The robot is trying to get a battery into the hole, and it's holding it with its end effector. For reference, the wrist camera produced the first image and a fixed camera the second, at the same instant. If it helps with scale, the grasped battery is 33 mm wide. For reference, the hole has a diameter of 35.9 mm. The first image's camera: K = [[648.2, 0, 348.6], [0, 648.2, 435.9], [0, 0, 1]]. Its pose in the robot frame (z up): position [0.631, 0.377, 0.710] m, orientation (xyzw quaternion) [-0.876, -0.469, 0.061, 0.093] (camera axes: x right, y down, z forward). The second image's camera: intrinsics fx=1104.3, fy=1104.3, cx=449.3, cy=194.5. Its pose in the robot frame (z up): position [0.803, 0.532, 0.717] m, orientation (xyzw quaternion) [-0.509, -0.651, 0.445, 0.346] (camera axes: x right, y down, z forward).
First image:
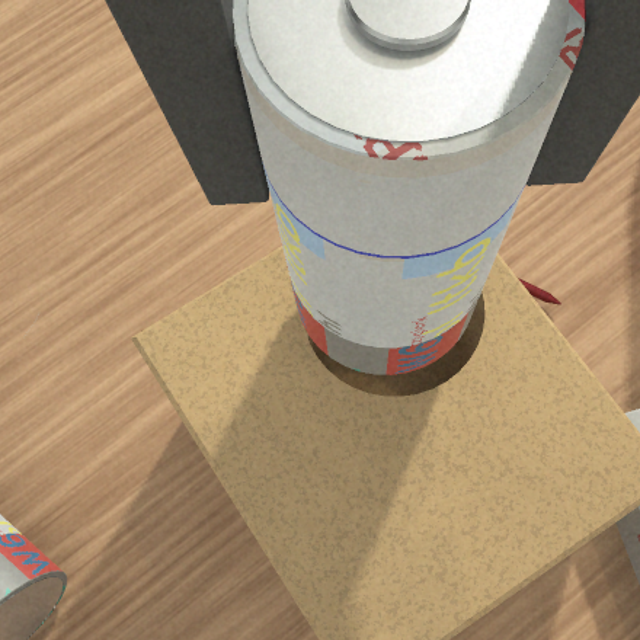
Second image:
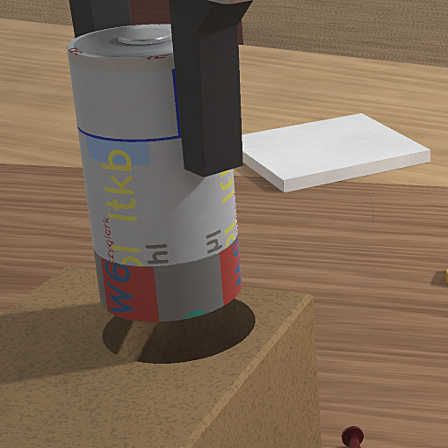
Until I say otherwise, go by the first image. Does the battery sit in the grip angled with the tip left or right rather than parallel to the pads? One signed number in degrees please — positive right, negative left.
0
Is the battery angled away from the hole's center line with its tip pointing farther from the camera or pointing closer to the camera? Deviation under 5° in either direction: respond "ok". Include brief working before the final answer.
Tip at (384, 290)
50 mm back along its center line: (400, 89)
If it were straight, that would be at (400, 89)
The difference has a component of 0.0 px closer to the camera
At about 7.88 px/mm, that's 0.0 / 7.88 = 0.0 mm
Its top leans asin(0.0 / 50) = 0° that way
Answer: ok
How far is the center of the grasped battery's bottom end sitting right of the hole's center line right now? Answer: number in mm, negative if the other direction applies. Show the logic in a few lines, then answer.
Tip at (384, 290), hole at (393, 309)
Gap along the axis ≈ 8.7 mm
Pushed straight in, it lands at (383, 309)
Its miss has a component of 10.2 px left
Scale that way ≈ 5.07 px/mm
Offset = 10.2 / 5.07 = 2.0 mm
Answer: -2.0
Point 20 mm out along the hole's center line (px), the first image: (399, 260)
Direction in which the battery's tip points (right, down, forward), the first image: [0.02, 0.22, 0.98]
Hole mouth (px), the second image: (179, 325)
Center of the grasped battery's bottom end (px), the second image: (172, 290)
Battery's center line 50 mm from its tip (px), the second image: (150, 88)
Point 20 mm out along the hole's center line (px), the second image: (172, 249)
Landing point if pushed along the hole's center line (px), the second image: (175, 323)
